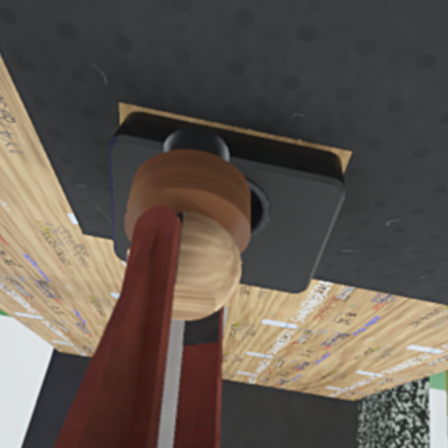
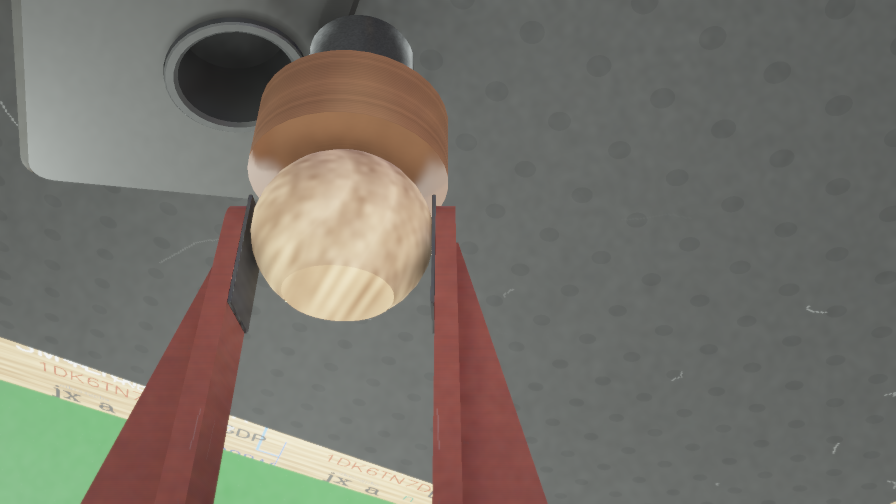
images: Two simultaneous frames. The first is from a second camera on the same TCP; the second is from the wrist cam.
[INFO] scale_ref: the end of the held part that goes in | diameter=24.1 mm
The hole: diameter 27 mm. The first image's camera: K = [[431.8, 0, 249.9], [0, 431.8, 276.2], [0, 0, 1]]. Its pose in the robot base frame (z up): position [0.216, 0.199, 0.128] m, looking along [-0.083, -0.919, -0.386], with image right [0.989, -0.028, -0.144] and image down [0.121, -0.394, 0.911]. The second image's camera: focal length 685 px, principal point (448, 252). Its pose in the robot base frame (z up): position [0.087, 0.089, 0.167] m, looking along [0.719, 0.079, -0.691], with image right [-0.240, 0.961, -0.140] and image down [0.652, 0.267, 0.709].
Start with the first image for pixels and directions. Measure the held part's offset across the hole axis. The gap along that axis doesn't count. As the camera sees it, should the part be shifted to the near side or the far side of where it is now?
the far side
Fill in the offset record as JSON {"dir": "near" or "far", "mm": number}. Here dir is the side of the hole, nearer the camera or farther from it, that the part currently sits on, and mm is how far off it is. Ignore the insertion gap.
{"dir": "near", "mm": 24}
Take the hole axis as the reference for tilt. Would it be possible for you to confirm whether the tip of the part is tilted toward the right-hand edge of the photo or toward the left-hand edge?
It is tilted toward the left-hand edge.
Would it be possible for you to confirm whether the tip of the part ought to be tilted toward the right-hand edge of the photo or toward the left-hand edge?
It ought to be tilted toward the right-hand edge.
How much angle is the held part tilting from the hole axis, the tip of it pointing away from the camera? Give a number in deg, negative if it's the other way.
-11
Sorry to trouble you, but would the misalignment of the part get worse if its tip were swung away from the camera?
No
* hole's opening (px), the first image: (230, 211)
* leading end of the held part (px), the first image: (196, 153)
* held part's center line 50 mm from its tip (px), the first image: (185, 262)
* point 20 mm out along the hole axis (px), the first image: (224, 241)
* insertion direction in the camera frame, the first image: [0.08, -0.69, 0.72]
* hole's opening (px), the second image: (238, 82)
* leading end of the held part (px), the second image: (362, 55)
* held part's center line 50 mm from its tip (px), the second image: (344, 229)
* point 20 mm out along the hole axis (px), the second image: (243, 142)
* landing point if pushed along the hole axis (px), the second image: (360, 47)
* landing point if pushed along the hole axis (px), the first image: (197, 149)
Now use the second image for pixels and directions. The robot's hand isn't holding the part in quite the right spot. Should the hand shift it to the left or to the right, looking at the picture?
It should shift it to the left.
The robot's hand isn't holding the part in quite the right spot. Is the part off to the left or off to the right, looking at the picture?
It's off to the right.
